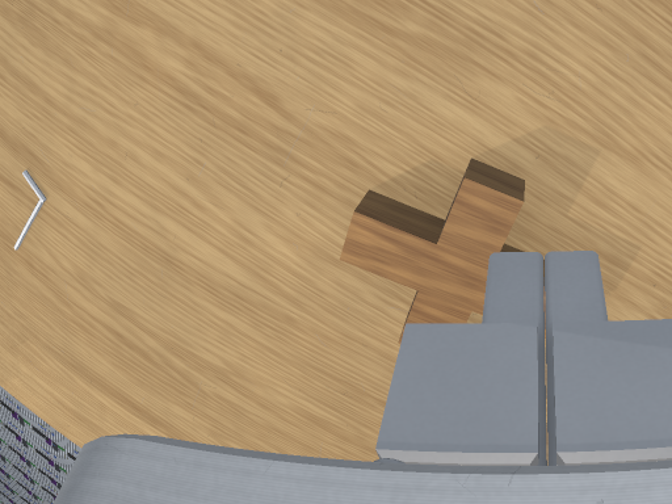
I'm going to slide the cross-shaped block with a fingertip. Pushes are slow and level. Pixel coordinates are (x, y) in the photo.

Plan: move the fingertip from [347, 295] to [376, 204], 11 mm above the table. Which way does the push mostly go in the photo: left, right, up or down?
up

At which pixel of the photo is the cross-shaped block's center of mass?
[458, 265]

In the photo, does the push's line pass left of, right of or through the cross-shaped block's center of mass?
Left of it

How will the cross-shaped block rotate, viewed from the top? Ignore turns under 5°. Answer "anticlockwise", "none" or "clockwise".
clockwise
